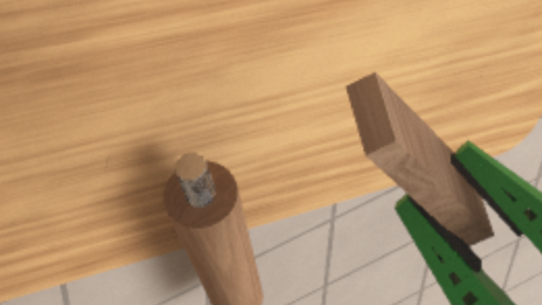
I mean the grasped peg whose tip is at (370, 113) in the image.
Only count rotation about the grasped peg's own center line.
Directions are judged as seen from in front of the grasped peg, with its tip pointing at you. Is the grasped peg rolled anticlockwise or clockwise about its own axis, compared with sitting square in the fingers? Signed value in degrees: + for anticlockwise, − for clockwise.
-16
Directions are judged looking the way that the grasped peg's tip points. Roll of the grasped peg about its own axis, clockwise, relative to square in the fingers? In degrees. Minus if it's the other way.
-16
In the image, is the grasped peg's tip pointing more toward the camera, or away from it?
Toward
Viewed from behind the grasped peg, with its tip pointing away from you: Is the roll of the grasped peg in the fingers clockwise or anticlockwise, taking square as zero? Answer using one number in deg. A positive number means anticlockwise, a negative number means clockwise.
16
